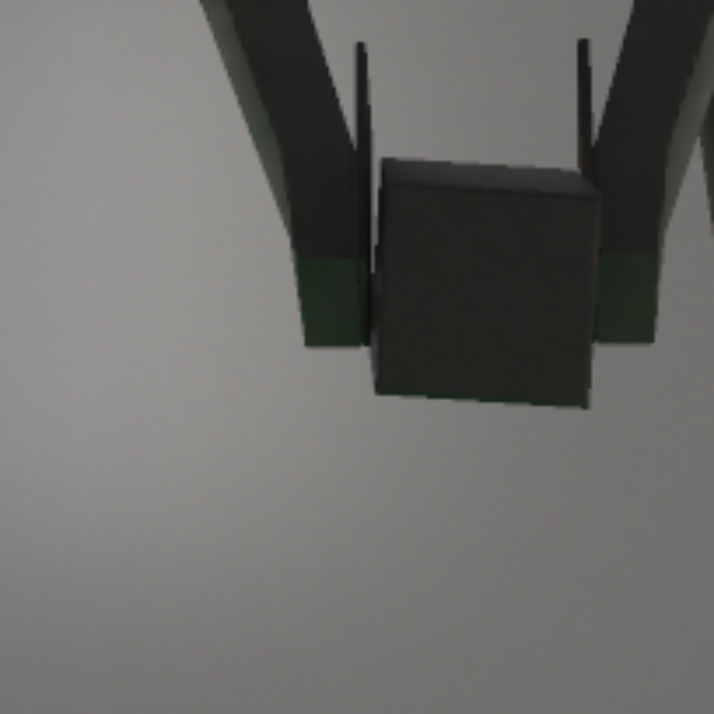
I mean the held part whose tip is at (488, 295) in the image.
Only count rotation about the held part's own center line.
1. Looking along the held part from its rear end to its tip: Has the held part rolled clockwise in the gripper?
No
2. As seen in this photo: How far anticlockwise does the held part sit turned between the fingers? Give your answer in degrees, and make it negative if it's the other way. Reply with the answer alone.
-5
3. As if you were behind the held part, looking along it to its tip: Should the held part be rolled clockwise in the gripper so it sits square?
Yes
